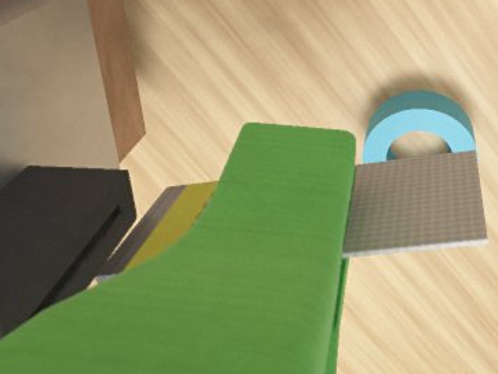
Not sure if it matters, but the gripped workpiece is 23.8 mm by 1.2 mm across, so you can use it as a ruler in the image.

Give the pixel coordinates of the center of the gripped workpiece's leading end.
(136, 229)
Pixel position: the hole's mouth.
(82, 259)
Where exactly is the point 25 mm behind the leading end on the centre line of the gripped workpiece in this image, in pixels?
(289, 212)
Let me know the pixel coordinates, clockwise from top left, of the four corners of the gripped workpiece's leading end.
(166, 186), (168, 192), (97, 283), (94, 276)
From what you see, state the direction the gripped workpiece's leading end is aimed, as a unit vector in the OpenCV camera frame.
[-0.98, 0.14, 0.17]
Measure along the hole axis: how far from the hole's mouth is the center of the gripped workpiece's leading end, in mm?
2.9 mm
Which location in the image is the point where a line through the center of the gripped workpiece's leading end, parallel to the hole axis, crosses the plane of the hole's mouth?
(118, 228)
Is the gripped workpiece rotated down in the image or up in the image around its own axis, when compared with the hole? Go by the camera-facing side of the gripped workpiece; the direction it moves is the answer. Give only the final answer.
up
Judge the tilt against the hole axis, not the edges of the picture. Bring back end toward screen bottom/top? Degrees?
Toward screen bottom, 8°
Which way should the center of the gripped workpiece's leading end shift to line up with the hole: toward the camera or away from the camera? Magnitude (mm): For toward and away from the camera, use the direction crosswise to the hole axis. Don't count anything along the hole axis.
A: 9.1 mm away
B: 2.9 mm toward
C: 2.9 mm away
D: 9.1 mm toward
D
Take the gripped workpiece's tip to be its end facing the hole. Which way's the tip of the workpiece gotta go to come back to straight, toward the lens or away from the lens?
Toward
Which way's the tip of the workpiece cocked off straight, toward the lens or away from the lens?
Away
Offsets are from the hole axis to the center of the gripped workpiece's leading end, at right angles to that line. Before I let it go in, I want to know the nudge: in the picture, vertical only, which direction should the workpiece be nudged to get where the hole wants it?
Down
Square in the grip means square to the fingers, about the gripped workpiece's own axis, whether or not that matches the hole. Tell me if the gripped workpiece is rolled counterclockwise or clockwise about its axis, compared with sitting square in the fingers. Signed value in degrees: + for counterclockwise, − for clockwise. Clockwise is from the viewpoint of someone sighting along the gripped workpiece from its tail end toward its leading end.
-12
